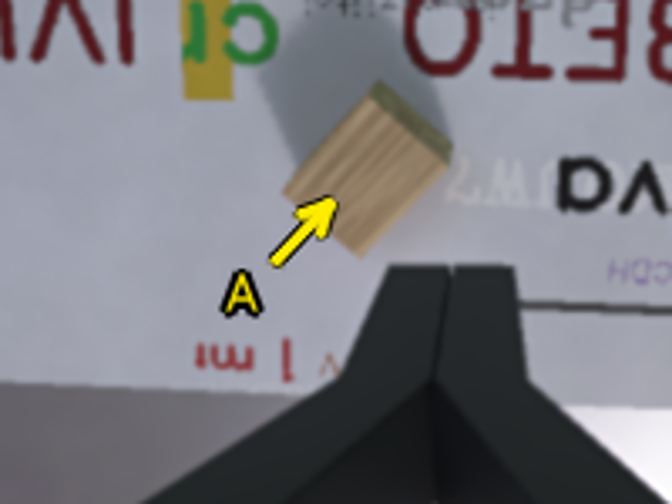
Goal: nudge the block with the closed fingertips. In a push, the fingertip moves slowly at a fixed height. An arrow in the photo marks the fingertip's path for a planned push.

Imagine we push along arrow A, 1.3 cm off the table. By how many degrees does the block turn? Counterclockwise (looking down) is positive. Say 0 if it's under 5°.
0
